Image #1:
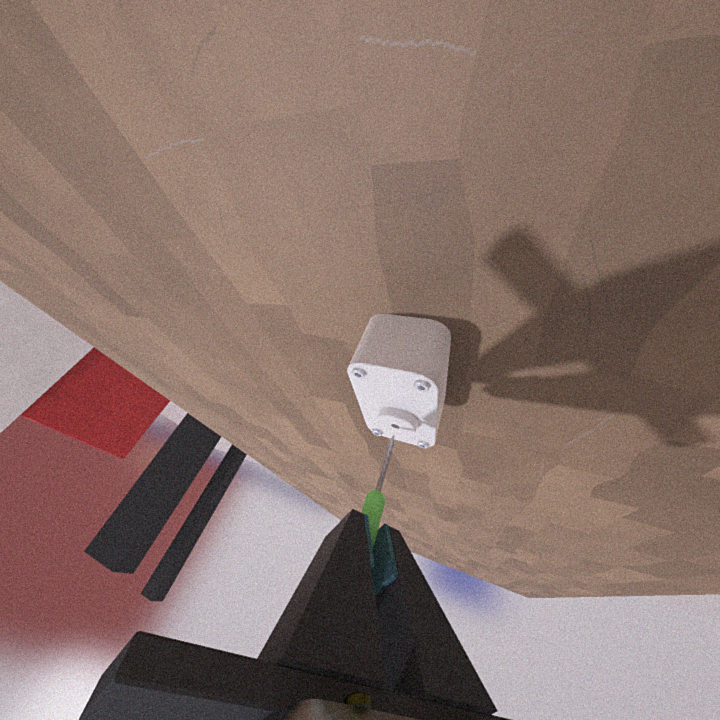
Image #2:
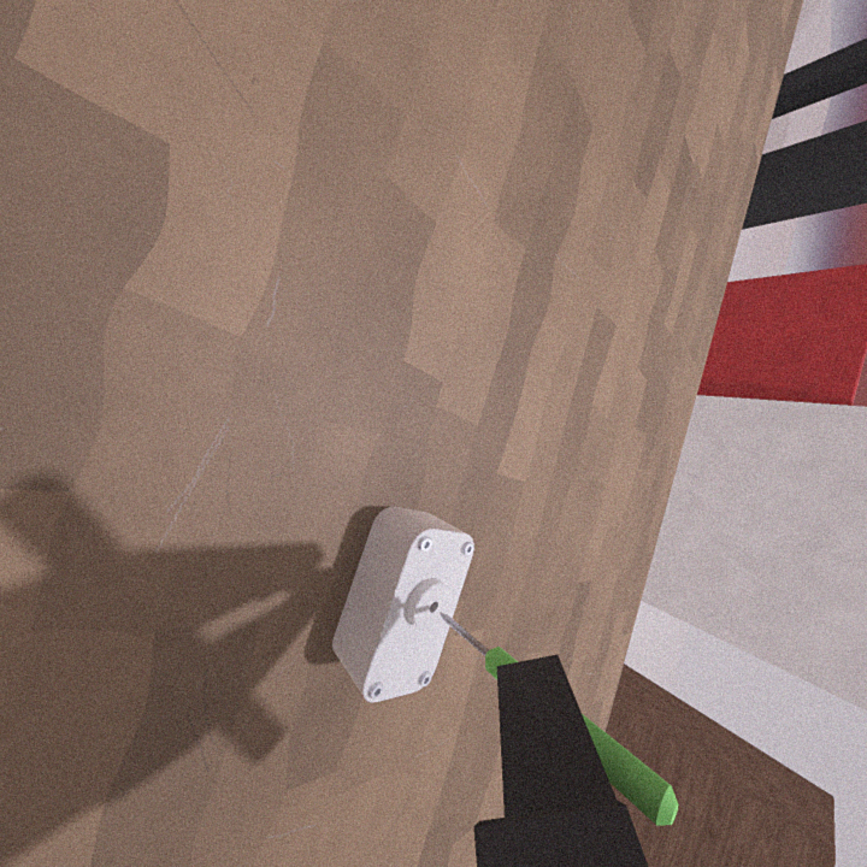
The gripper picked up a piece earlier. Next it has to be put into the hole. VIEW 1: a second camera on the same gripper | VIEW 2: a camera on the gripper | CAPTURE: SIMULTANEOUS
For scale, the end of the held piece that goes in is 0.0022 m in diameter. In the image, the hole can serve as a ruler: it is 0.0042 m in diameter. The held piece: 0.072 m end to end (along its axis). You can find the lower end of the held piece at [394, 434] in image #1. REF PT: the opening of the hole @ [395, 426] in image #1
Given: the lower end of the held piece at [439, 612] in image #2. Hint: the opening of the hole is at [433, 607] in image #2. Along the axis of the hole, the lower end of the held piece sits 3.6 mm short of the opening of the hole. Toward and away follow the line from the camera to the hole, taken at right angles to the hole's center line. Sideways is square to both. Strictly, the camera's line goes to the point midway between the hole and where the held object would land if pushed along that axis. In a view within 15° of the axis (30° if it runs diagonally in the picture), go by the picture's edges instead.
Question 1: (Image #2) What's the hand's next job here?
It's lined up and straight, so slide it straight in.
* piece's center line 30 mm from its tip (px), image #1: [372, 509]
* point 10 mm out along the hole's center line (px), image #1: [388, 448]
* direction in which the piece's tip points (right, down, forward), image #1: [0.32, -0.79, 0.53]
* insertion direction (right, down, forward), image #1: [0.34, -0.78, 0.53]
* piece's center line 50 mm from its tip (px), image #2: [569, 723]
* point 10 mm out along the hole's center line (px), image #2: [452, 622]
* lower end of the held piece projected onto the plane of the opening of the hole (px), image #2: [433, 606]
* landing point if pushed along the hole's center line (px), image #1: [396, 426]
